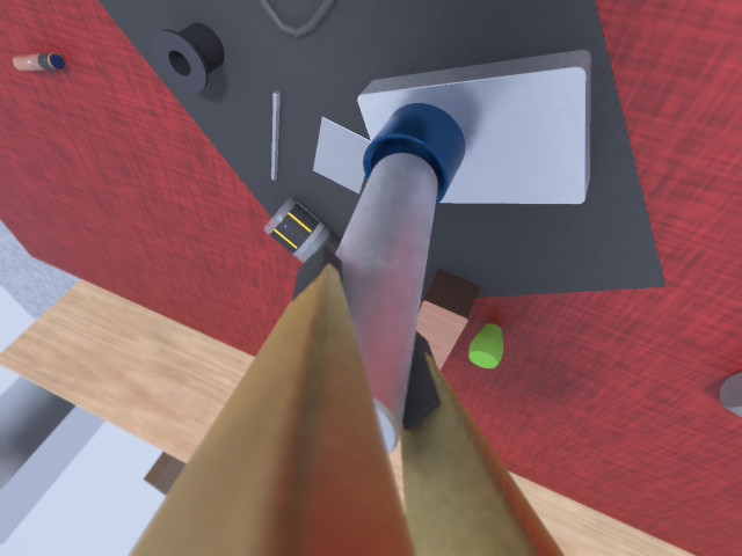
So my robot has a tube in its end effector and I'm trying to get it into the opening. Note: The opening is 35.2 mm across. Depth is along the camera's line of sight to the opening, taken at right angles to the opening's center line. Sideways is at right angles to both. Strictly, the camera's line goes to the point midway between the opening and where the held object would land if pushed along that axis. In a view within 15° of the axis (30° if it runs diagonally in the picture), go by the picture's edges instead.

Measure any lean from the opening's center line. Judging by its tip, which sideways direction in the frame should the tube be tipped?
Right

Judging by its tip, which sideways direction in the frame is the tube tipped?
Left

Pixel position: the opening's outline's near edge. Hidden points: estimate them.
[420, 148]

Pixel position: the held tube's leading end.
[403, 186]

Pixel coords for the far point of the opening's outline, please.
[389, 198]

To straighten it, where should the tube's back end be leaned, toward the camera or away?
It should be leaned away from the camera.

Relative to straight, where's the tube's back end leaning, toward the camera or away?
It's leaning toward the camera.

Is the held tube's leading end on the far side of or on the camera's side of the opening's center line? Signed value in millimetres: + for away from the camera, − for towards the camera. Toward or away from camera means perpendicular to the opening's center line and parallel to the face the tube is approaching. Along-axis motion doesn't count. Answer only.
1

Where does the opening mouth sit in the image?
[403, 175]

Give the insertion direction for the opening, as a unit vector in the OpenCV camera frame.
[0.41, -0.71, 0.57]

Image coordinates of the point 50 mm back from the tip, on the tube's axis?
[385, 245]

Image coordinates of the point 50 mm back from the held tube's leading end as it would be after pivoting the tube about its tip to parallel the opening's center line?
[356, 262]

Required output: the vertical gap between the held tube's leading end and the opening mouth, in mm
5 mm

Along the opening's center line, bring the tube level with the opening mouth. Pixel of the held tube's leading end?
[407, 179]

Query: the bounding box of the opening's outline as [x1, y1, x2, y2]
[369, 141, 440, 205]

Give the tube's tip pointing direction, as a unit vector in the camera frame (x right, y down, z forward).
[0.18, -0.59, 0.79]
